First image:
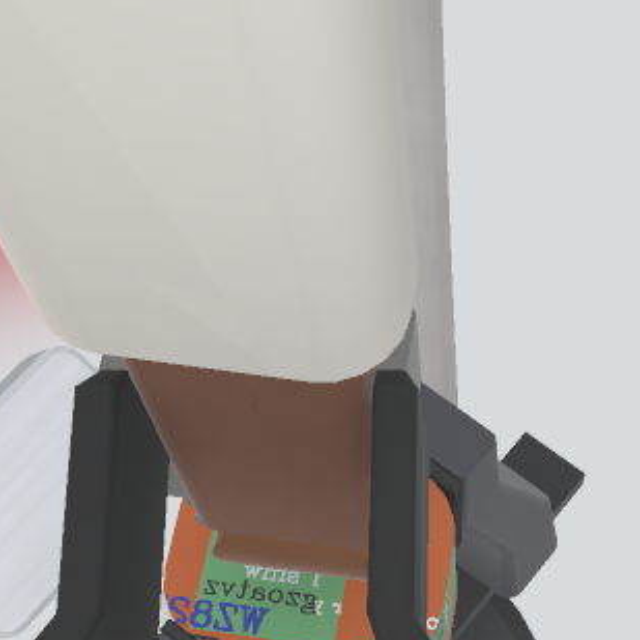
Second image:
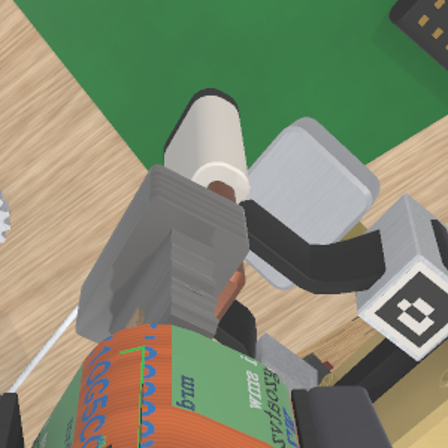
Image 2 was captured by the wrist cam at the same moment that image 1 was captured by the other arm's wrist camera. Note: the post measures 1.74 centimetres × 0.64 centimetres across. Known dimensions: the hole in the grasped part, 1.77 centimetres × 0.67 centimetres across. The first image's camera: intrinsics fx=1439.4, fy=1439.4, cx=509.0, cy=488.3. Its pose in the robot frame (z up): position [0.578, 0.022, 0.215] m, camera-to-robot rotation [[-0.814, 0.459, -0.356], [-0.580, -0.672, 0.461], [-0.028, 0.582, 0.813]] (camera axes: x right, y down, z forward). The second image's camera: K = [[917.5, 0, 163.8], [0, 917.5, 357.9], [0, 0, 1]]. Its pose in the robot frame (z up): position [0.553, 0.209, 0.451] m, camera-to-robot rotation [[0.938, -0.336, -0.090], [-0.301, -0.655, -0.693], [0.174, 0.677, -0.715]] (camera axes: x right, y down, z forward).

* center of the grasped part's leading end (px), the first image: (252, 367)
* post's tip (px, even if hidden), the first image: (298, 514)
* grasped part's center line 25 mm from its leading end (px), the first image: (285, 471)
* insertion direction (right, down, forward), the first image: [0.02, -0.39, -0.92]
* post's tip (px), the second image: (212, 309)
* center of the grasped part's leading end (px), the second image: (160, 250)
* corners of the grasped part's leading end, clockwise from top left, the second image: (154, 160), (247, 208), (165, 330), (78, 290)
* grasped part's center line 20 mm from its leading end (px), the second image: (159, 312)
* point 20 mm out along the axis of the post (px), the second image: (216, 373)
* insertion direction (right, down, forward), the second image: [0.01, -0.59, 0.81]
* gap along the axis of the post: 3 mm
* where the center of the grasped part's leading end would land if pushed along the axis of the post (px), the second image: (160, 243)
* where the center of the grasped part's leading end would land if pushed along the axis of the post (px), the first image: (248, 353)
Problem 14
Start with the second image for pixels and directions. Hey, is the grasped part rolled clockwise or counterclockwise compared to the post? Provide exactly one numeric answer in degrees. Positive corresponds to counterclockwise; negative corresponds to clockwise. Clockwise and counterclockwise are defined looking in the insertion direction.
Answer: 0
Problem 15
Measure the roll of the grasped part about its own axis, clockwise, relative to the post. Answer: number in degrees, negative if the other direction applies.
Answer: 0
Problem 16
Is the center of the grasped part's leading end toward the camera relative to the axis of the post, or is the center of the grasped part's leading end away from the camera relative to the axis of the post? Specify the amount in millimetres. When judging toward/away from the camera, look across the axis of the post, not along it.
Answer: 15 mm toward
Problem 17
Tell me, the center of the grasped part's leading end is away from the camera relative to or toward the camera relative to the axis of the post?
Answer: toward
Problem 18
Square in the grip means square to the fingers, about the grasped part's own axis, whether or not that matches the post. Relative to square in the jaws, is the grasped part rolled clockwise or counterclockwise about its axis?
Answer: clockwise
